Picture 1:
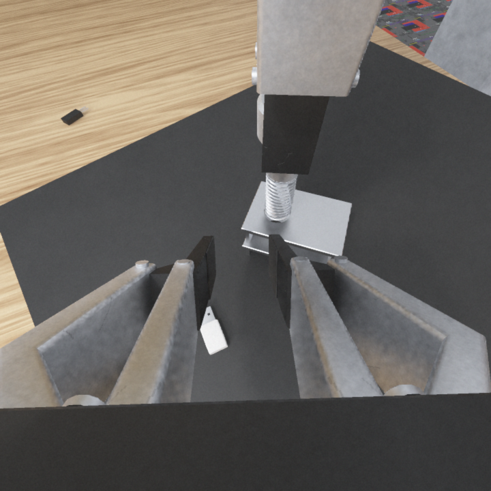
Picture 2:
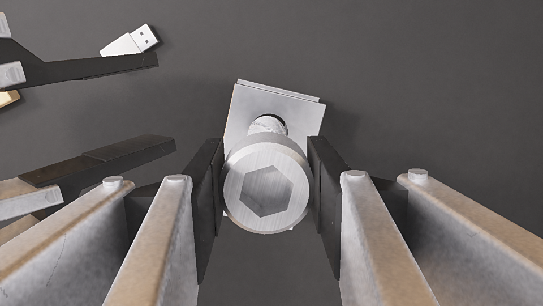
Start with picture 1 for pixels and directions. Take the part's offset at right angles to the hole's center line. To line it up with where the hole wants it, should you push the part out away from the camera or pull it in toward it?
Push out
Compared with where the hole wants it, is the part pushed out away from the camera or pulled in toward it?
Pulled in
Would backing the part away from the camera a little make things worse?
No
